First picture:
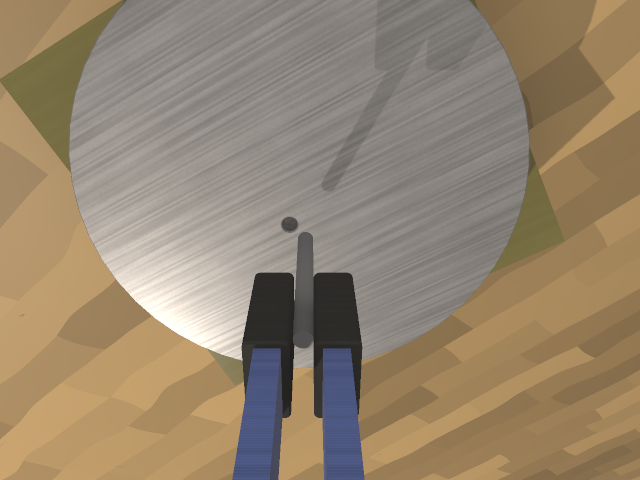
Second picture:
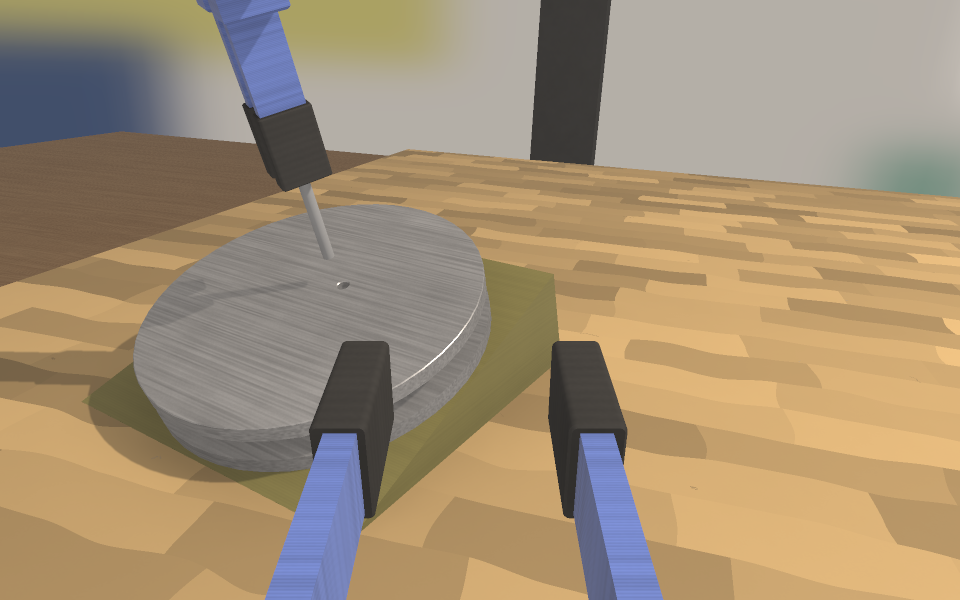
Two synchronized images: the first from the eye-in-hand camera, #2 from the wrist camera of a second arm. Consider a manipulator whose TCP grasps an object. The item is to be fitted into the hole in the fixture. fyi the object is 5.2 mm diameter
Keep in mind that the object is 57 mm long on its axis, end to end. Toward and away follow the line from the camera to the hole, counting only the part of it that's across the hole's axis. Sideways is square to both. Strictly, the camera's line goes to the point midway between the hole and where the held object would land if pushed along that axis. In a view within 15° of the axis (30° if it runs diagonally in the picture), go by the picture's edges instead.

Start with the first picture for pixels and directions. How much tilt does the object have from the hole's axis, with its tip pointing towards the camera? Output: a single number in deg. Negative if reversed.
0

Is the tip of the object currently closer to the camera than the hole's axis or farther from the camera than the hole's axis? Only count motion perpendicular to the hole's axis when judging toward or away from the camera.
Closer

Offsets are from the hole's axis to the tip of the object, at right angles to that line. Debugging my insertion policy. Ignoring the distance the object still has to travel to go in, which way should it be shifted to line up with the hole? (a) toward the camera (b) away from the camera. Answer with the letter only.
b
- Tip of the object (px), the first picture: (305, 238)
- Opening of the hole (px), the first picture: (289, 224)
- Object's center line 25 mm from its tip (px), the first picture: (304, 275)
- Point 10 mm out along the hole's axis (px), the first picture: (288, 236)
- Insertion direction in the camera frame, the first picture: [0.00, -0.44, 0.90]
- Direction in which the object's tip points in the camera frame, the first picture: [0.00, -0.44, 0.90]
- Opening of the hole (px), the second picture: (342, 285)
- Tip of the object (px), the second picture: (328, 256)
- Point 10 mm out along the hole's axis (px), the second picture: (337, 267)
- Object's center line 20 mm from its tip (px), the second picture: (316, 218)
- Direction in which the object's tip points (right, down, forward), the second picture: [0.14, 0.78, 0.61]
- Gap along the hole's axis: 13.4 mm
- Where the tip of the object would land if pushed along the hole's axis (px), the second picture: (336, 280)
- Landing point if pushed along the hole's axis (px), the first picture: (305, 222)

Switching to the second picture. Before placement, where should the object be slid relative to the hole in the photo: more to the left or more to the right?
It should be slid more to the right.

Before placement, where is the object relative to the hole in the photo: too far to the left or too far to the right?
It's too far to the left.
